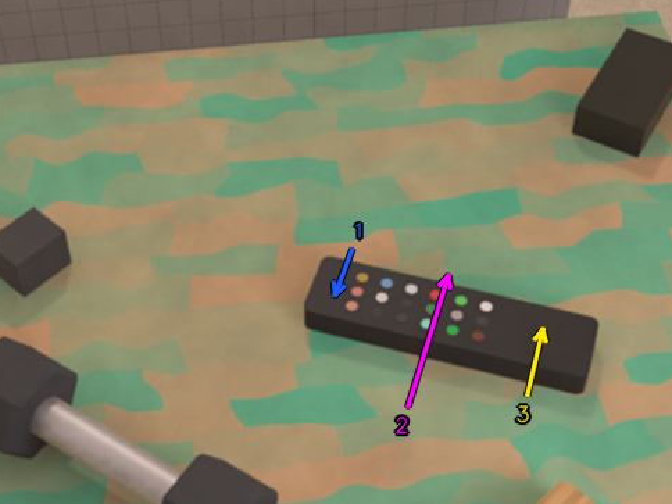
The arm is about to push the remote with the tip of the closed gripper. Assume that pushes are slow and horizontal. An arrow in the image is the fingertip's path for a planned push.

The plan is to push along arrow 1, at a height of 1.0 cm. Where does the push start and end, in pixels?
From [352, 249] to [335, 294]

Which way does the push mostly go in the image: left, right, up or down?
down

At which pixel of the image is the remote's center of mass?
[449, 323]

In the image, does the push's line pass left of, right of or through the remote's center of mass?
Left of it

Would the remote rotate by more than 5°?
Yes
